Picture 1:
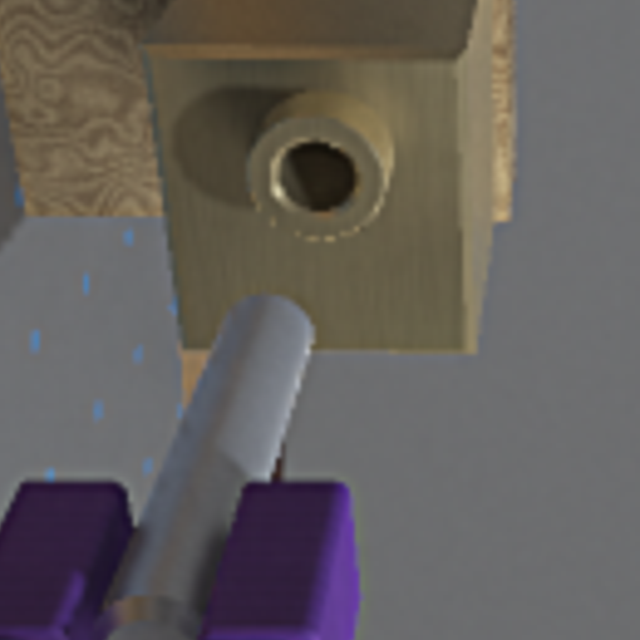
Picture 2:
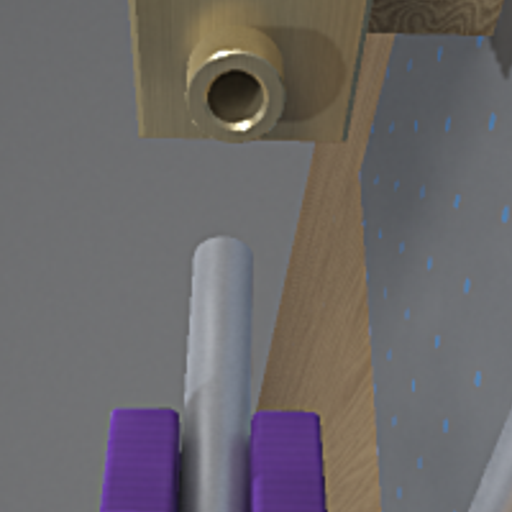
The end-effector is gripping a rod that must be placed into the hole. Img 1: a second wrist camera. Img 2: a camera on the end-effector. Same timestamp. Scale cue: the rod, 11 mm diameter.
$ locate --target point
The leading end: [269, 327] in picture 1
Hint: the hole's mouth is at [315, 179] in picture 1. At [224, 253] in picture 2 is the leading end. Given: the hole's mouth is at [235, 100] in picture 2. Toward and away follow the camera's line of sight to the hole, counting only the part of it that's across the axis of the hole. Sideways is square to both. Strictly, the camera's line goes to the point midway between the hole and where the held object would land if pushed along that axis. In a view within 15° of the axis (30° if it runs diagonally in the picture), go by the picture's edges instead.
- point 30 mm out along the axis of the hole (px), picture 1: [275, 283]
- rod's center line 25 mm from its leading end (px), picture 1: [227, 444]
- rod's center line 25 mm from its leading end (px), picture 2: [219, 363]
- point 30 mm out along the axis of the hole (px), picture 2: [235, 196]
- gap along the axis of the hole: 43.2 mm
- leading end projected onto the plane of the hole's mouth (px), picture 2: [225, 108]
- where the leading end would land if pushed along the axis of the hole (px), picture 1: [328, 168]

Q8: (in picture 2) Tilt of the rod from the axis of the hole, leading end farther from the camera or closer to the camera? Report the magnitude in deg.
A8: 3 deg closer

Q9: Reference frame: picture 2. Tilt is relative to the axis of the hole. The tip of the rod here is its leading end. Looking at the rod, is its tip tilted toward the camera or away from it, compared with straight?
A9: toward

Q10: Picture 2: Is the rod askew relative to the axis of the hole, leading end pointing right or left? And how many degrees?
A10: 1 deg right

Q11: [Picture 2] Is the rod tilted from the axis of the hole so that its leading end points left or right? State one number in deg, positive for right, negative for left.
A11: 1

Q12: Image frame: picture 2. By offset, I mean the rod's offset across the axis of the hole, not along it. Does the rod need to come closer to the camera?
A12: Yes.

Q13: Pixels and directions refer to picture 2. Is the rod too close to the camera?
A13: No.

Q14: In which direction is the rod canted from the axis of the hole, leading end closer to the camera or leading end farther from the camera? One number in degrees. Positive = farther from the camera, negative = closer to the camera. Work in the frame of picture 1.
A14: 3
